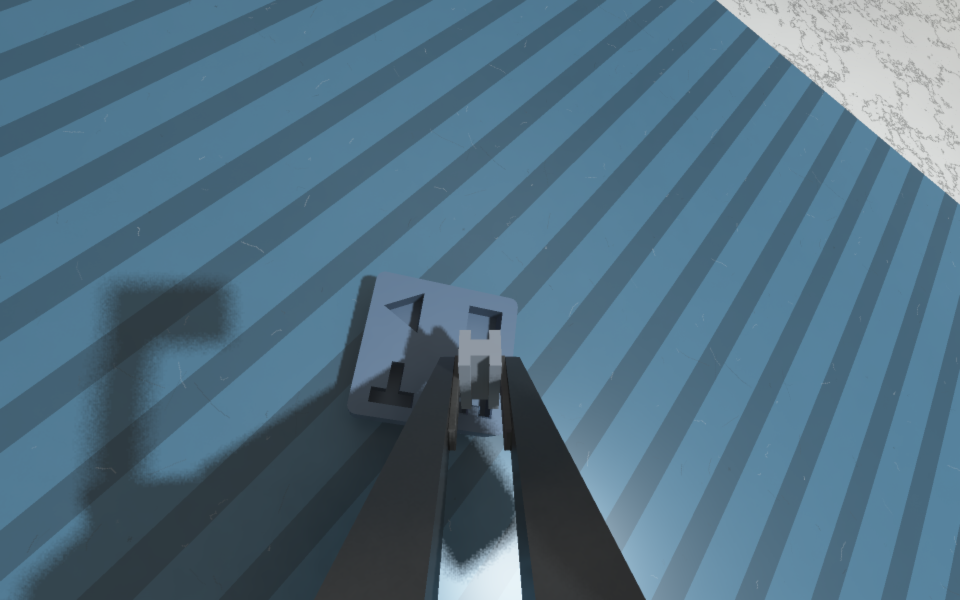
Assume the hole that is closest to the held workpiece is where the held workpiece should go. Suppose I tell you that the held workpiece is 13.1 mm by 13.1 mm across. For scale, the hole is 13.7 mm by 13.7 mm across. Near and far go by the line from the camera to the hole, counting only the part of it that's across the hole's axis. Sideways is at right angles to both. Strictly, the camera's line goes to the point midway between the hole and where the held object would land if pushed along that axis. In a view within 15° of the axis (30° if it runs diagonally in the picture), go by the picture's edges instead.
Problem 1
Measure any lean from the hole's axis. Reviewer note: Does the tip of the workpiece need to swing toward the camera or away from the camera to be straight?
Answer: The tip needs to swing 3° toward the camera.
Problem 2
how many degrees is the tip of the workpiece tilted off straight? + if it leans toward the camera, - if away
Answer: -3°
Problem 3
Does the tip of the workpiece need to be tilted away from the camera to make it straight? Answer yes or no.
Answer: no
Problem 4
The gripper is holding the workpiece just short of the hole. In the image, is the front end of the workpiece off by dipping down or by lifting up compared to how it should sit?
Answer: down
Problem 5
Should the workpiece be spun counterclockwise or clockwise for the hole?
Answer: Clockwise
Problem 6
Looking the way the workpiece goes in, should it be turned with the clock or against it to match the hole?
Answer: With it
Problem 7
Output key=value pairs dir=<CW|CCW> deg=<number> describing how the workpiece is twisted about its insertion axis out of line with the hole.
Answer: dir=CCW deg=5
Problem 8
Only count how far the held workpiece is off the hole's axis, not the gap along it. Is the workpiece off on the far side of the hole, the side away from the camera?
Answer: No
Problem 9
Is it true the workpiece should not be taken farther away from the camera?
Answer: No
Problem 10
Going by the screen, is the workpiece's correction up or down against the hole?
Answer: The correction is down on the screen.
